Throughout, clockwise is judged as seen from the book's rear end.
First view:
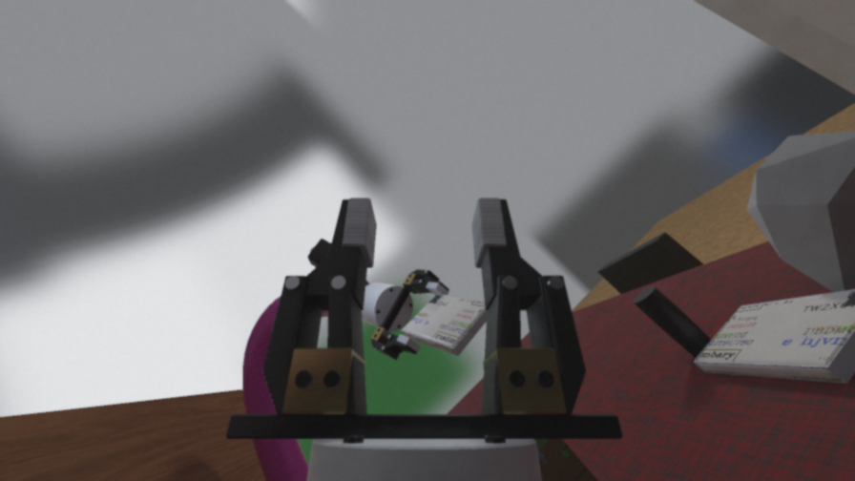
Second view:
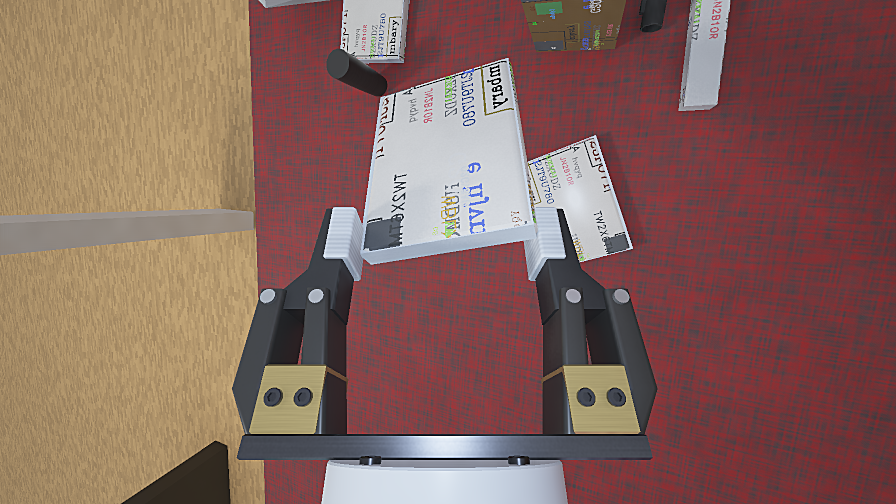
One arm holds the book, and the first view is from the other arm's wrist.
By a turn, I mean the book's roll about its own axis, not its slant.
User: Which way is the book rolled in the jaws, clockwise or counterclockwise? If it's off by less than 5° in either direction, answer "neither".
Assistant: counterclockwise

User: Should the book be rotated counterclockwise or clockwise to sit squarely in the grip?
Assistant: clockwise
